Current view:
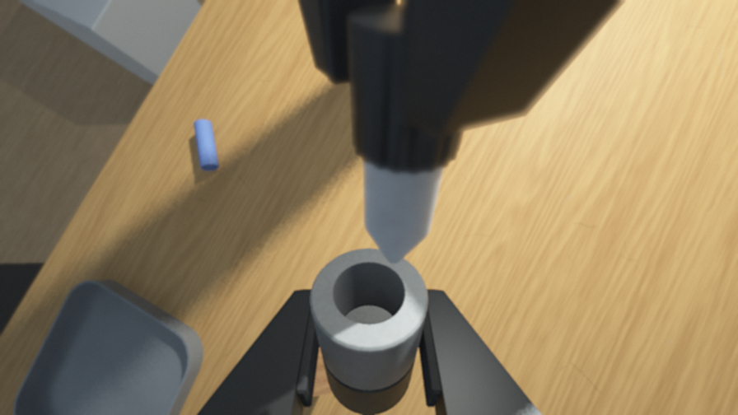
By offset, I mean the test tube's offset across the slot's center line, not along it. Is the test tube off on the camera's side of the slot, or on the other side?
the other side
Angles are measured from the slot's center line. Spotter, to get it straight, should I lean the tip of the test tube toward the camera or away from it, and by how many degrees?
Toward the camera, 4°
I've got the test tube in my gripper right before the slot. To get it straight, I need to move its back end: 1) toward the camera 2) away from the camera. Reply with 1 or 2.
2
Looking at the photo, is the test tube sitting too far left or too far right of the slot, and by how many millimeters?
Too far right, 4.2 mm
